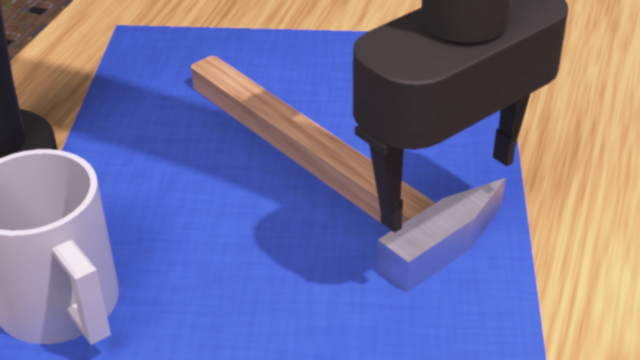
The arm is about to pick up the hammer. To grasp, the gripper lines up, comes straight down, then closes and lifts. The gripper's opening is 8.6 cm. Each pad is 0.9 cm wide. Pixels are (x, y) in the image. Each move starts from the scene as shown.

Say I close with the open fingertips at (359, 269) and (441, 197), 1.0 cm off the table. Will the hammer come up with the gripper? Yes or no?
Yes

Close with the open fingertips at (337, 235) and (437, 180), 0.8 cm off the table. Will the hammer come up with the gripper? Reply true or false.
true

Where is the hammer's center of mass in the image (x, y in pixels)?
(418, 221)
